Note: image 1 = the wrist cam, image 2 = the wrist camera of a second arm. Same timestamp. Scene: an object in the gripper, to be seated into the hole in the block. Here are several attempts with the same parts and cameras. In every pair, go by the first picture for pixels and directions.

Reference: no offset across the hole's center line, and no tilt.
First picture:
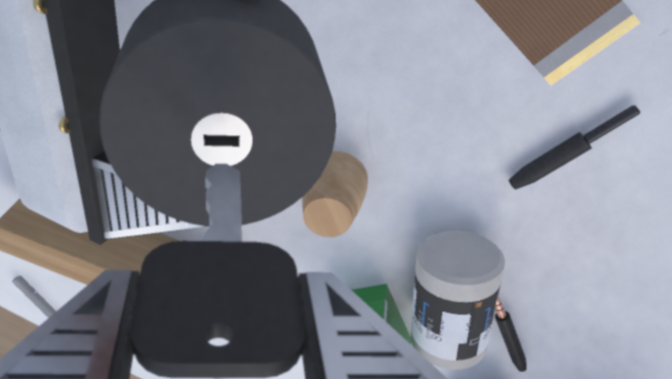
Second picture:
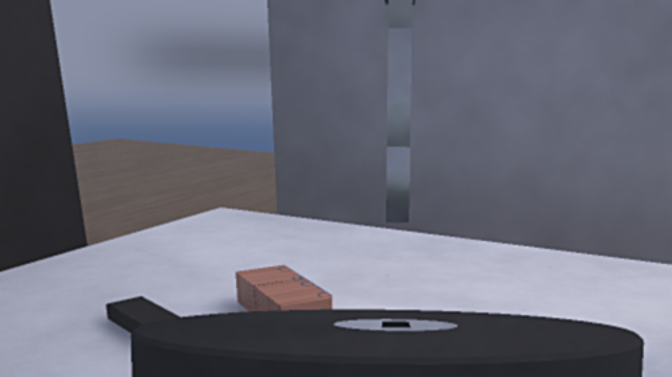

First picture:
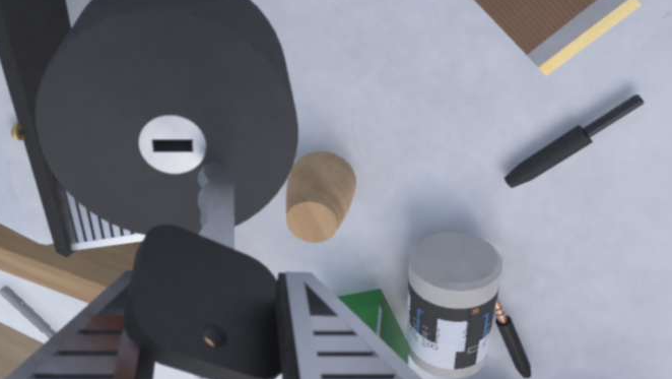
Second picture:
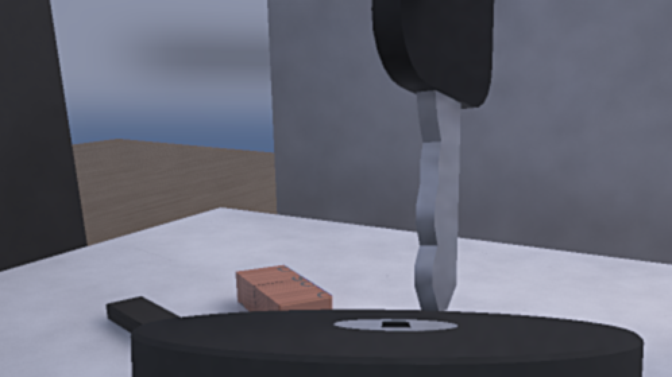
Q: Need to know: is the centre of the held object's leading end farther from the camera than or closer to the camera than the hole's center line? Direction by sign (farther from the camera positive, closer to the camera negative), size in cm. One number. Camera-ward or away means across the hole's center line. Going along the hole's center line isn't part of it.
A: 0.36
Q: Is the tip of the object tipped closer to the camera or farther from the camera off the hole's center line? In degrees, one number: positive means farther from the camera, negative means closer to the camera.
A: 0
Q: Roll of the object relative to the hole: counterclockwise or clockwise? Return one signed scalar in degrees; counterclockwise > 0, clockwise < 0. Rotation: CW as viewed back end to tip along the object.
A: -29
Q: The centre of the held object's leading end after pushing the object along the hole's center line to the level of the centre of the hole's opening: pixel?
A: (214, 164)

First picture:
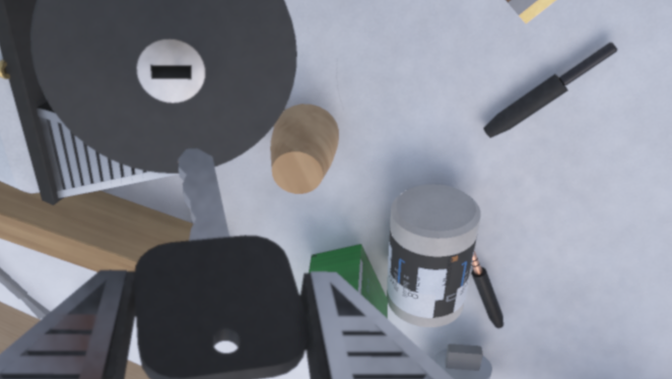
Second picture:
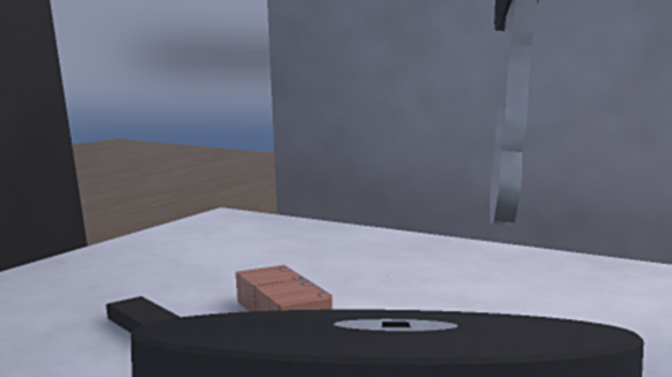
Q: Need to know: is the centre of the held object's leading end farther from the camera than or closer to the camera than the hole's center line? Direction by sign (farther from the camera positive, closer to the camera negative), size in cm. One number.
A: 1.19
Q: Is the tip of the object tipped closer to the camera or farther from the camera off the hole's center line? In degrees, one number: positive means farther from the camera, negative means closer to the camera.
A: -4
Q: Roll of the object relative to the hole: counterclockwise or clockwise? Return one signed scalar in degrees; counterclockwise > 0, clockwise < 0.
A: 0
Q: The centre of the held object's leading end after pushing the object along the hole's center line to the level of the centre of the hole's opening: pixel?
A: (191, 124)

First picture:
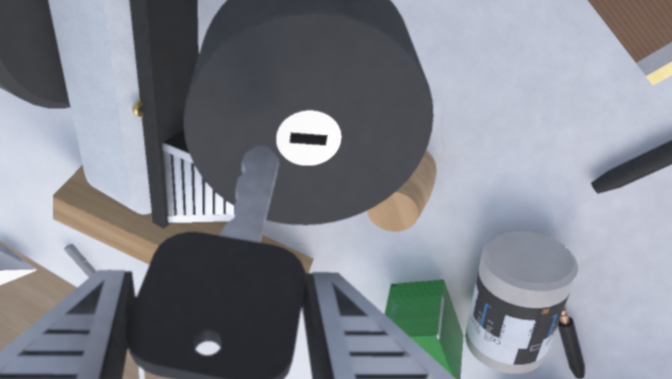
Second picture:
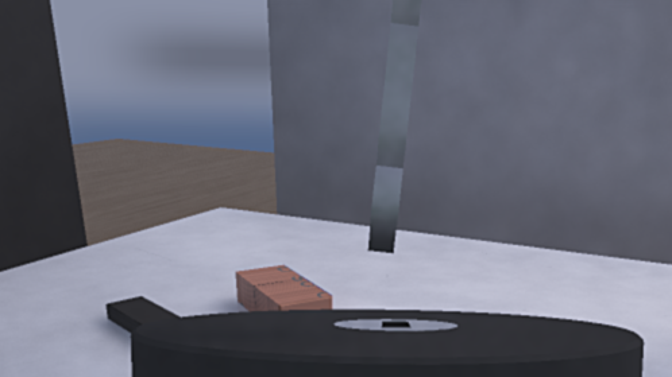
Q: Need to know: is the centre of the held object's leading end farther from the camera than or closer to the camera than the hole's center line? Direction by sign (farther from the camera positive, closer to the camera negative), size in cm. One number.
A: -0.25
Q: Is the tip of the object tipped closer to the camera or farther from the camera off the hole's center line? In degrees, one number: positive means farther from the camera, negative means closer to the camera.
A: -5
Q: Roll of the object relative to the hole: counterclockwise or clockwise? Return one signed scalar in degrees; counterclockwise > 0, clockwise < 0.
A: 0
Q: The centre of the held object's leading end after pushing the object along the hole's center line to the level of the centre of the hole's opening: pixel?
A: (263, 129)
